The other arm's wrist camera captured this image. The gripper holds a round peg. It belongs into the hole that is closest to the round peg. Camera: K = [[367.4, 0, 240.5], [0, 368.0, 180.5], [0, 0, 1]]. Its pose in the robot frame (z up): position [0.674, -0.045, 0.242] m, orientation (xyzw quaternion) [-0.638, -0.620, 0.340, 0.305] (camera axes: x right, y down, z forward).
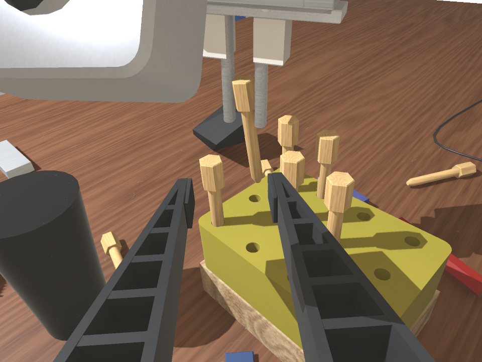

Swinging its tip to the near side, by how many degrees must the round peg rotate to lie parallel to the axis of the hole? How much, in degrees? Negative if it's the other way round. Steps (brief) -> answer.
If it were straight, the round peg would be seen about 54° from end-on
It's seen about 51° from end-on
Its upper end leans 54 - 51 = 3° to the near side, so its tip points to the far side
=> +3
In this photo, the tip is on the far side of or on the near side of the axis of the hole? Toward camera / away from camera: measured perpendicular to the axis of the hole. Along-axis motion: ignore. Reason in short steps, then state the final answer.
Tip at [257, 181], hole at [255, 198]
Gap along the axis ≈ 9.8 mm
Pushed straight in, it lands at [258, 191]
Its miss has a component of 6.1 px to the far side
Scale that way ≈ 0.83 px/mm
Offset = 6.1 / 0.83 = 7.3 mm
=> Far side
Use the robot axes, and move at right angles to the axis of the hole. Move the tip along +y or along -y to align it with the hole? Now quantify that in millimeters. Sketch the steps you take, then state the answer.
Move right ≈ -2.5 mm, along [0.01, 1.00, 0.00]
Move to the far side ≈ -7.3 mm, along [-1.00, 0.01, 0.00]
y: -2.5 × 1.0 + -7.3 × 0.01 = -2.6 mm
=> -y, 2.6 mm
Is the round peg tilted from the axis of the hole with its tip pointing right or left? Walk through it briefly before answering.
Tip at [257, 181]
50 mm back along its center line: [248, 121]
If it were straight, that would be at [255, 119]
The difference has a component of 7.0 px left
At about 1.54 px/mm, that's 7.0 / 1.54 = 4.5 mm
Its upper end leans asin(4.5 / 50) = 5° that way, so its tip points right
=> Right
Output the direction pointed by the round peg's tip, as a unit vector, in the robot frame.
[-0.05, 0.09, -0.99]
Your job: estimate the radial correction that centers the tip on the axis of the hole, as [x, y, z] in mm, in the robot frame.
[7.3, -2.6, 0.0]
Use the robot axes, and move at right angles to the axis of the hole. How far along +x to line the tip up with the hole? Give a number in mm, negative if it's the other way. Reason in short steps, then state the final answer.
Move right ≈ -2.5 mm, along [0.01, 1.00, 0.00]
Move to the far side ≈ -7.3 mm, along [-1.00, 0.01, 0.00]
x: -2.5 × 0.01 + -7.3 × -1.0 = 7.3 mm
=> +7.3
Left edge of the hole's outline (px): [249, 198]
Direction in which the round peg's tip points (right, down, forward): [0.15, 0.77, 0.62]
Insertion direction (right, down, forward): [0.05, 0.81, 0.58]
